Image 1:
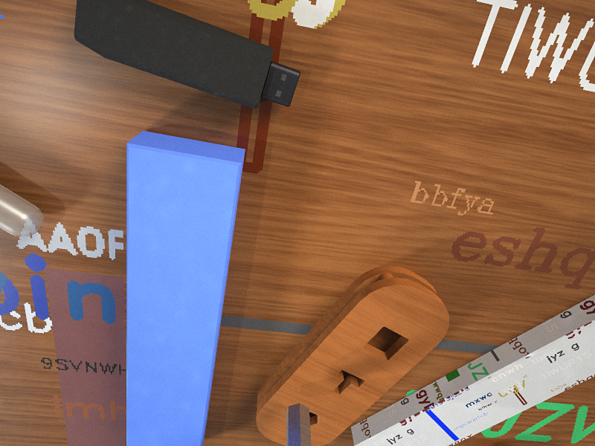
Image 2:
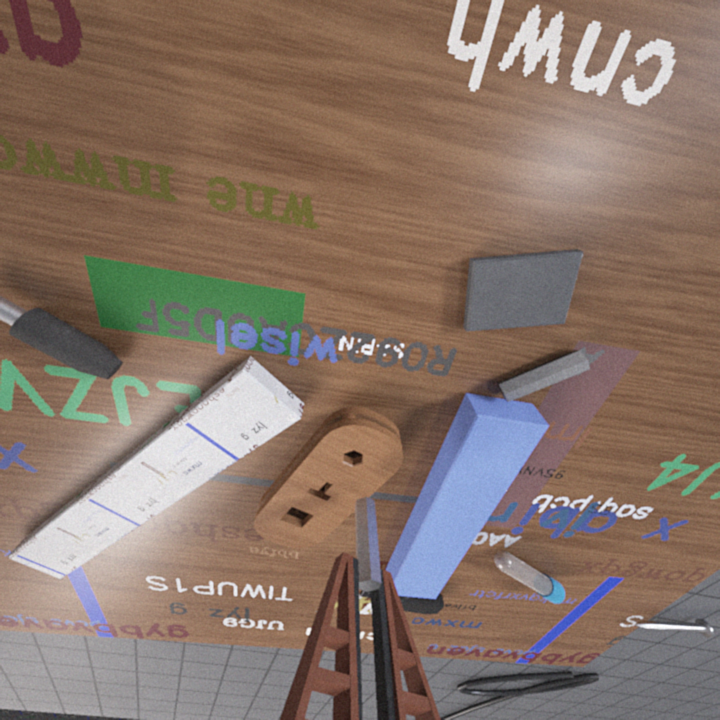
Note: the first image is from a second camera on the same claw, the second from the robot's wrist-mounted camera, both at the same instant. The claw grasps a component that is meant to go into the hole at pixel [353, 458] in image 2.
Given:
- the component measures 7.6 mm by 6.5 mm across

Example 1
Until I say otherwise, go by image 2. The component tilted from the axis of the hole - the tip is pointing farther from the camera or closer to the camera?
Closer

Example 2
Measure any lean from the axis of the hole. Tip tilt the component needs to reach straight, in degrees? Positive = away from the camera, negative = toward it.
+2°

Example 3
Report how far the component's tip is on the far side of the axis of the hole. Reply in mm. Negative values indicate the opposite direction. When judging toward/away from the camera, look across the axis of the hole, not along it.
14.6

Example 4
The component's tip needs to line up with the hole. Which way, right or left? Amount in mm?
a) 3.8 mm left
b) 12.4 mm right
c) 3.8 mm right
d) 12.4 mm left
a

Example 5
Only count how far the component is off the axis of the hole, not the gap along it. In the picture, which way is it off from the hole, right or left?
right

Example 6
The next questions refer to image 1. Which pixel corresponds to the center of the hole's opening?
(308,420)

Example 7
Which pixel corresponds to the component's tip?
(297,411)

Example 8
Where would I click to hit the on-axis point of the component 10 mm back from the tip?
(298,441)

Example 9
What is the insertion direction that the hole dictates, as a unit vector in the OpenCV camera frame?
[-0.05, -0.45, 0.89]

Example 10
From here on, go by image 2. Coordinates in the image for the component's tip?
(364,503)

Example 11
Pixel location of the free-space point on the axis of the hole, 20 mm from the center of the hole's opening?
(353,509)

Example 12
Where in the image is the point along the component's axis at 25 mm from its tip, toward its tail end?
(368,581)

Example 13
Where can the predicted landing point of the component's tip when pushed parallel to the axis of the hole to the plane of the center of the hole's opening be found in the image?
(364,485)

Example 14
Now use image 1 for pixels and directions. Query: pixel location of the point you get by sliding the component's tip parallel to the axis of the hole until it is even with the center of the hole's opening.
(296,391)
